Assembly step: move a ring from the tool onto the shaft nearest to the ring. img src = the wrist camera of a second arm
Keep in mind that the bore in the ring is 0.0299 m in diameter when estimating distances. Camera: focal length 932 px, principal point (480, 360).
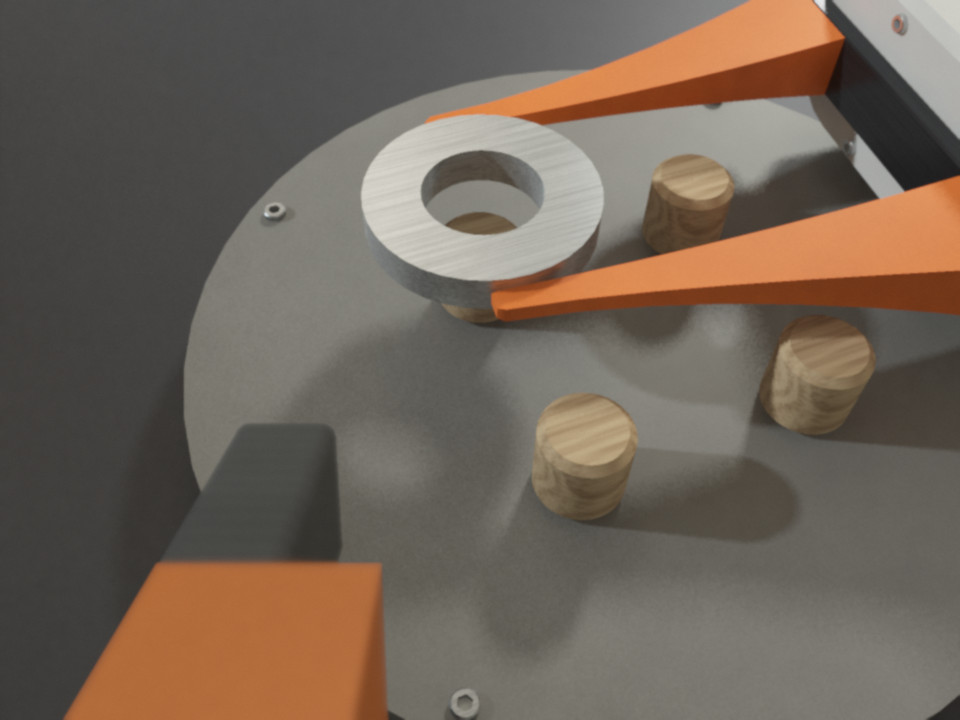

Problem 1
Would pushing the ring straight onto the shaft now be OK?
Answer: Yes. It's lined up and straight, so slide it straight on.
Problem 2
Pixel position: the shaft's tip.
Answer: (480, 236)
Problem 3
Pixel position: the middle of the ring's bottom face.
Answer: (482, 220)
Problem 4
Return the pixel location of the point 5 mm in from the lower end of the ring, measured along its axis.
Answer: (482, 206)
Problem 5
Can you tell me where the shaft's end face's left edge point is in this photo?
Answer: (444, 236)
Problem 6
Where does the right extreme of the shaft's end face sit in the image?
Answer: (515, 237)
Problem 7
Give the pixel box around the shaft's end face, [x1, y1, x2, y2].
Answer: [444, 211, 515, 263]
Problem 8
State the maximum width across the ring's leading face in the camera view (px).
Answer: 233
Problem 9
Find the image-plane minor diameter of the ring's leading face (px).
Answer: 164
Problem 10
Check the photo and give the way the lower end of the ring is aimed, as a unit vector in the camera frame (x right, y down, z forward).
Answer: [-0.01, 0.61, 0.79]
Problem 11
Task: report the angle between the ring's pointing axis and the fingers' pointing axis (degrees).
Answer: 90.0
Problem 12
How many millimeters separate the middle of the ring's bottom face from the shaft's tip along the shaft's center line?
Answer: 7.4 mm
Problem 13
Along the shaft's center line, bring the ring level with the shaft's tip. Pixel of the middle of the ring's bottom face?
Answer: (481, 242)
